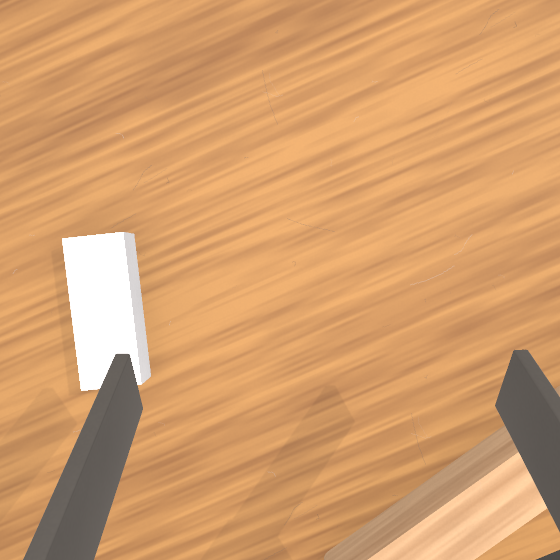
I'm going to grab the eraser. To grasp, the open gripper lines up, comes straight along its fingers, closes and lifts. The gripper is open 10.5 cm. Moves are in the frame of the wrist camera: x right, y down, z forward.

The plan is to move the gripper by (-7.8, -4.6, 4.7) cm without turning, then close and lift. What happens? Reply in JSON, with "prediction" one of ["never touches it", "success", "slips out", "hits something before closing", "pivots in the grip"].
{"prediction": "success"}

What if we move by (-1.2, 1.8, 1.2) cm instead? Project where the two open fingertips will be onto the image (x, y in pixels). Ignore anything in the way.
(111, 428) and (445, 426)

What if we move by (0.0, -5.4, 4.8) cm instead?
(175, 217) and (443, 214)

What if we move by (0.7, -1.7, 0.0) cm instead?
(163, 322) and (527, 318)
